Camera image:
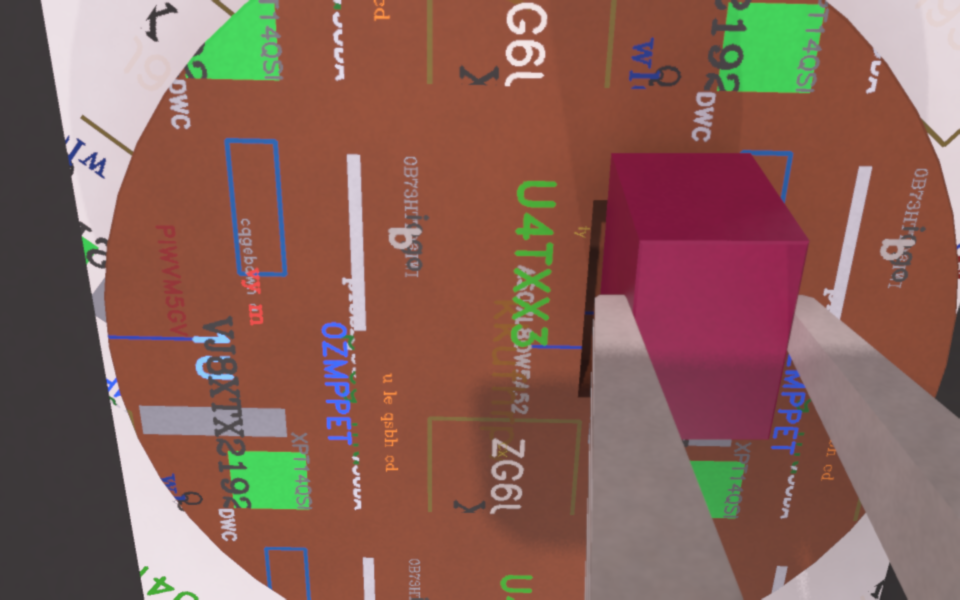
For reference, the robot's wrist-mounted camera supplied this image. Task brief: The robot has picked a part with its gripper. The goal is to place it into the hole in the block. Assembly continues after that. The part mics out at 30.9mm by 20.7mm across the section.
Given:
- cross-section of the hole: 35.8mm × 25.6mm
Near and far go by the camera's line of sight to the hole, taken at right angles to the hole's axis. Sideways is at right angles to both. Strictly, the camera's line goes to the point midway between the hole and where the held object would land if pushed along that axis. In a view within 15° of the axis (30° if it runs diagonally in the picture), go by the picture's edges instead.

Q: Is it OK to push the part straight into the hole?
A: Not yet. Tilt the part's tail end 2.3 degrees right and 4.9 degrees towards the camera, pivoting on its leading end. Shift the part 5 mm left and 10 mm away from the camera. Then slide it straight in.

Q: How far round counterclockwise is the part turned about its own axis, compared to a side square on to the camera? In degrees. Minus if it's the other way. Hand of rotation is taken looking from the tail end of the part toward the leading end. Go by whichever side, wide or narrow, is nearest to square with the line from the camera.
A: -24.0
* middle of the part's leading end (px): (669, 244)
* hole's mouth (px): (663, 305)
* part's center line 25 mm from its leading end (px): (702, 330)
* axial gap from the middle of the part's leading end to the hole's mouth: 2 mm
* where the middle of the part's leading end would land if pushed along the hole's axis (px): (667, 240)
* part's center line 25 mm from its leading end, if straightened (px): (703, 314)
